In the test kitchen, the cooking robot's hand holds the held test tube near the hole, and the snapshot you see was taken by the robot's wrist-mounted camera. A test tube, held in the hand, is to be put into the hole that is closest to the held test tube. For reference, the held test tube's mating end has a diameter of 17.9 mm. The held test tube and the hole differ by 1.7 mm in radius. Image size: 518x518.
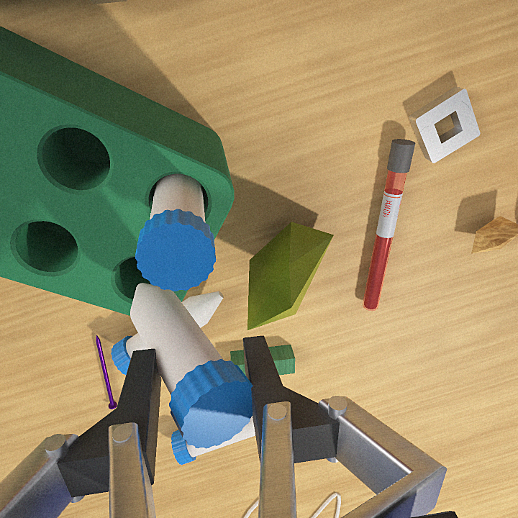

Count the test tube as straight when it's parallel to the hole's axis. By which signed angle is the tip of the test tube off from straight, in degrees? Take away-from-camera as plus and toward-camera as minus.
+7°
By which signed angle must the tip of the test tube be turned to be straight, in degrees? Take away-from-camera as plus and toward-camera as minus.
-7°
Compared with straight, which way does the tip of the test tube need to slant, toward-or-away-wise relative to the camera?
Toward the camera
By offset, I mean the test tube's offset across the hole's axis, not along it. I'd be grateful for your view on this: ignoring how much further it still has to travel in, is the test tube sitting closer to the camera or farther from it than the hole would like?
farther
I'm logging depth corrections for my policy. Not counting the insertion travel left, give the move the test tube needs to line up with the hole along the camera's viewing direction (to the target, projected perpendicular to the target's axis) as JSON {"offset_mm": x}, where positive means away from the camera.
{"offset_mm": -1.2}
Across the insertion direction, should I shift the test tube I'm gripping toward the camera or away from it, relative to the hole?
I should shift it toward the camera.
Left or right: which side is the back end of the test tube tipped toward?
Right
